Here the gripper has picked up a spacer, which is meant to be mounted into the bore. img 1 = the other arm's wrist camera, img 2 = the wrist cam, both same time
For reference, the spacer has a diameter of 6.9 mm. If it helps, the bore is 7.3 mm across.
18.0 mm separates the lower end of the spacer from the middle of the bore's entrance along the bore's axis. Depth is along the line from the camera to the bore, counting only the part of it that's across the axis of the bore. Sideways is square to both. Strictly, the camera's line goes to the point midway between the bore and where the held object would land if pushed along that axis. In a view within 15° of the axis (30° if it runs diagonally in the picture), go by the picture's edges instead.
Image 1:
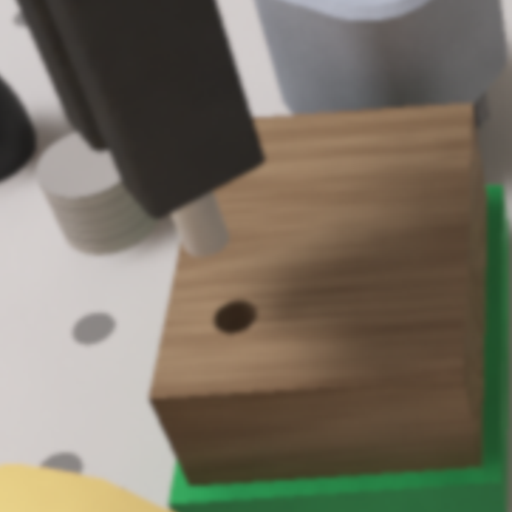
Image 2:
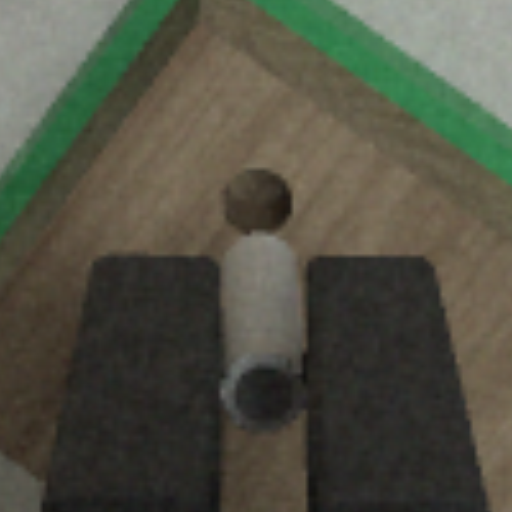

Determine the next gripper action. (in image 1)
It's lined up and straight, so guide it straight in.
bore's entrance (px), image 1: (235, 316)
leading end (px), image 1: (206, 240)
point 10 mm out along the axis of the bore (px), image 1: (220, 275)
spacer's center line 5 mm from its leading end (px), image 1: (198, 217)
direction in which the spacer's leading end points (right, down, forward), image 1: [0.04, 0.66, 0.75]
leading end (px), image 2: (259, 268)
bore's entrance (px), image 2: (257, 202)
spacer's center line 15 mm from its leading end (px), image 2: (261, 334)
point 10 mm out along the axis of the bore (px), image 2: (257, 238)
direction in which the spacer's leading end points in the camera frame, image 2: [0.04, -0.13, 0.99]
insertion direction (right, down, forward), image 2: [0.04, -0.13, 0.99]
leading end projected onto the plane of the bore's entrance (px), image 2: (257, 202)
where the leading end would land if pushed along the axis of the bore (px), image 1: (234, 316)
